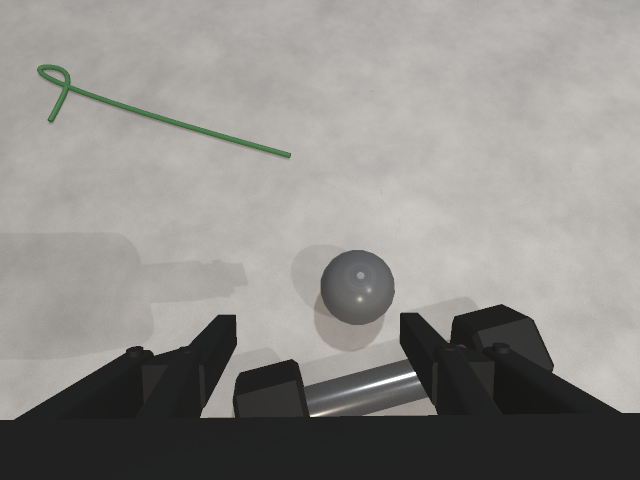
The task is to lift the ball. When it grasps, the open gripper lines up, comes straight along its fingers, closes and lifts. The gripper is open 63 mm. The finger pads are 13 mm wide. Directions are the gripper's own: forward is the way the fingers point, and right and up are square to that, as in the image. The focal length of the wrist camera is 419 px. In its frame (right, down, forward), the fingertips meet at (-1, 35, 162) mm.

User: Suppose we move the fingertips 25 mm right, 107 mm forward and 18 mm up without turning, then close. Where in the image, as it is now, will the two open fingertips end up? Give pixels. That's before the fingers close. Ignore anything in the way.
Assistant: (306, 244) and (406, 243)

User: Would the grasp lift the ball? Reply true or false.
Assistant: false

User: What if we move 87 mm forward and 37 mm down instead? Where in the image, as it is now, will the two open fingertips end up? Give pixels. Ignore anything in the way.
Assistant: (266, 340) and (370, 339)

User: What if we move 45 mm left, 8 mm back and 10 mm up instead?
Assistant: (108, 313) and (282, 311)

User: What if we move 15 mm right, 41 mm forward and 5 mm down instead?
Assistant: (283, 311) and (413, 310)

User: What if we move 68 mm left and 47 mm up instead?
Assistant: (49, 208) and (219, 207)

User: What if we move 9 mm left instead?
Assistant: (214, 330) and (377, 328)

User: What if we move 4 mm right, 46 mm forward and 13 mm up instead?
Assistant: (262, 272) and (390, 271)

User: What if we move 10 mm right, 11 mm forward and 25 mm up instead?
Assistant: (264, 260) and (420, 259)

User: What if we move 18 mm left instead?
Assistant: (190, 330) and (354, 329)
